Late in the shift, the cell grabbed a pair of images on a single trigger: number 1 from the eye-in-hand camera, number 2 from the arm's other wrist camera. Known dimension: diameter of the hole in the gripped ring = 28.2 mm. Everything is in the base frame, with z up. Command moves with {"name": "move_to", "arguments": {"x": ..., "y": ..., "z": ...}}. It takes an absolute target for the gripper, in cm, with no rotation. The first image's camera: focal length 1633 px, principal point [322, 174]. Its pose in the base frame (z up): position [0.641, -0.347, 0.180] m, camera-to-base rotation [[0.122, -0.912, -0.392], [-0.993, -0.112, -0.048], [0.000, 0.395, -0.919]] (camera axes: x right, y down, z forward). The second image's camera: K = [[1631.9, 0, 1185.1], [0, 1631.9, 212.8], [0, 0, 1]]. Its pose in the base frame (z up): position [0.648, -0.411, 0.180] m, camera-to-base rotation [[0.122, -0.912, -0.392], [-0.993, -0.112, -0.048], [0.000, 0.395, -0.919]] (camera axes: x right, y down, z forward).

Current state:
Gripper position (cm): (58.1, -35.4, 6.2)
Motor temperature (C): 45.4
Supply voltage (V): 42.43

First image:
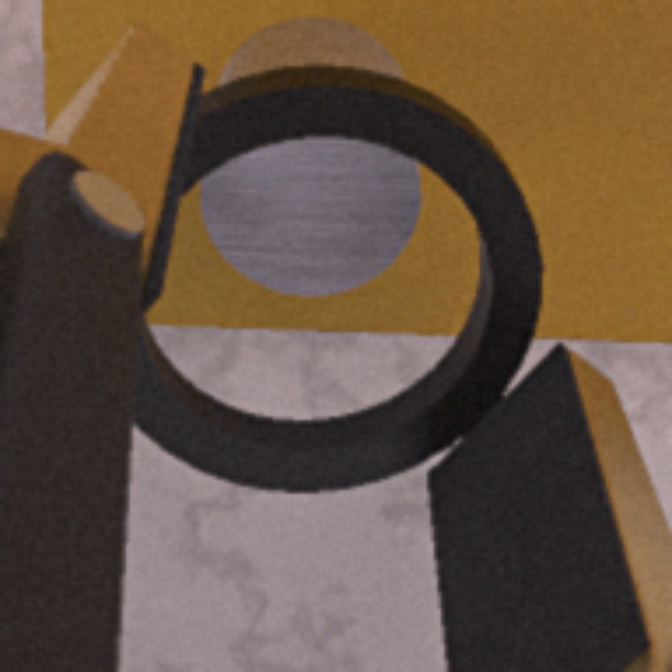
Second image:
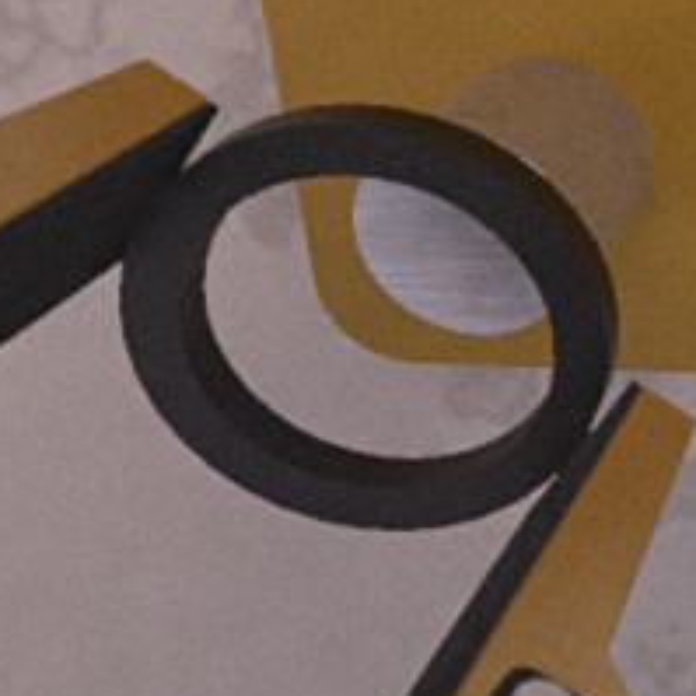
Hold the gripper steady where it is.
{"name": "move_to", "arguments": {"x": 58.1, "y": -35.4, "z": 6.2}}

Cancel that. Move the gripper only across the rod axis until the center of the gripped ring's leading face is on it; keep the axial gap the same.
{"name": "move_to", "arguments": {"x": 58.1, "y": -35.4, "z": 6.2}}
